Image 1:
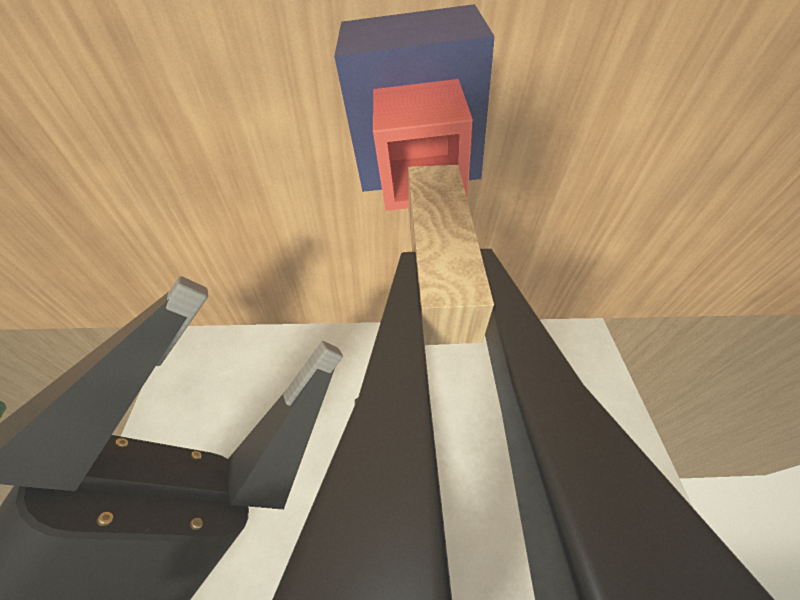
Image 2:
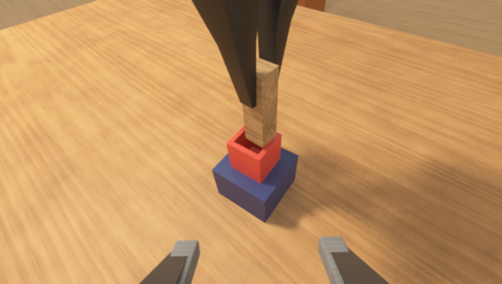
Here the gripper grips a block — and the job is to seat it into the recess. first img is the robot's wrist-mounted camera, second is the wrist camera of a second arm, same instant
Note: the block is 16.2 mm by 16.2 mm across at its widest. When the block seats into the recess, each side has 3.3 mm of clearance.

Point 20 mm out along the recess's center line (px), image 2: (253, 119)
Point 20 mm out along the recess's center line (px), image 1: (430, 207)
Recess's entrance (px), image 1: (424, 170)
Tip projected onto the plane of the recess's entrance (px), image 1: (431, 181)
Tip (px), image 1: (431, 187)
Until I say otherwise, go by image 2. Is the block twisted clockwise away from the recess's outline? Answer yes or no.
Yes
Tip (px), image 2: (260, 136)
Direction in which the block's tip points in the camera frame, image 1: [-0.04, -0.78, 0.62]
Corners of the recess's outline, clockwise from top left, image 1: (386, 141), (459, 133), (457, 195), (394, 201)
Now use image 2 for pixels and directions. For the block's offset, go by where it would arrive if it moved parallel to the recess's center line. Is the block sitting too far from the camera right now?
No
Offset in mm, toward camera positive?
1.1 mm
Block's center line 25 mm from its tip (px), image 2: (260, 111)
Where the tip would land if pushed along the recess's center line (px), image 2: (260, 139)
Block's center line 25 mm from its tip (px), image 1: (439, 236)
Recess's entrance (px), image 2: (254, 138)
